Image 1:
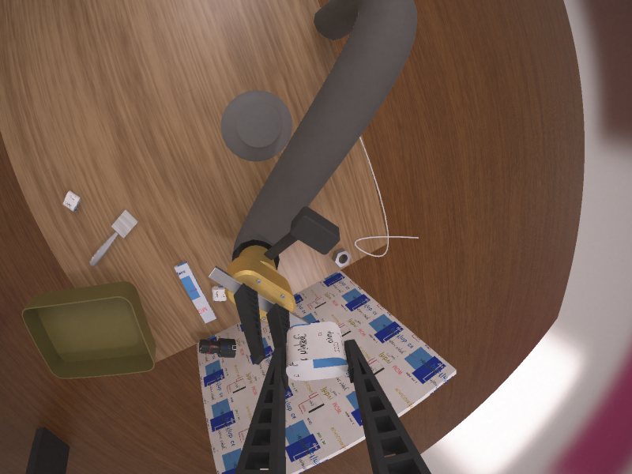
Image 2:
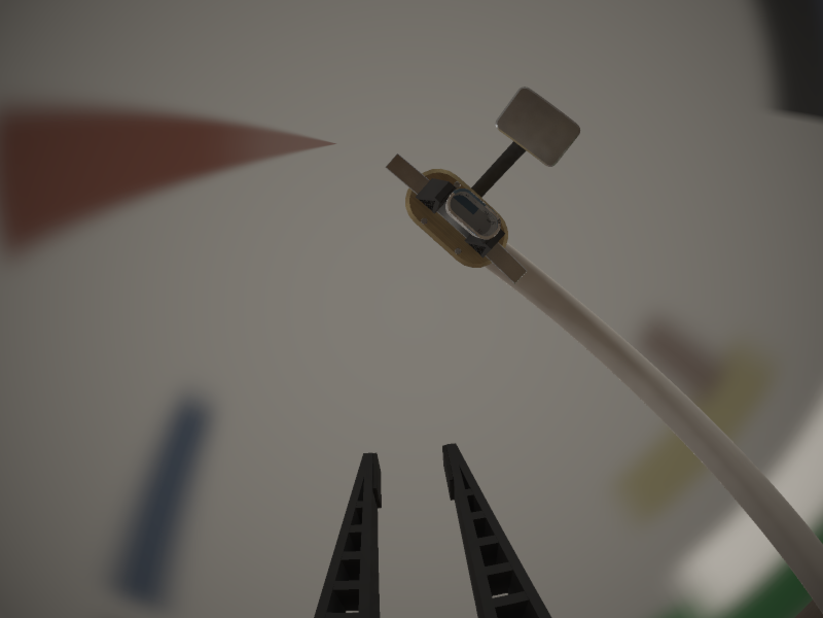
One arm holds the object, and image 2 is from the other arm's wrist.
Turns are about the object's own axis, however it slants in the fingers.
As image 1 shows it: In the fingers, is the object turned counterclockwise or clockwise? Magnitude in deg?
2 degrees clockwise
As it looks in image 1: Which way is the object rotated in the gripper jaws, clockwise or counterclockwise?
Clockwise
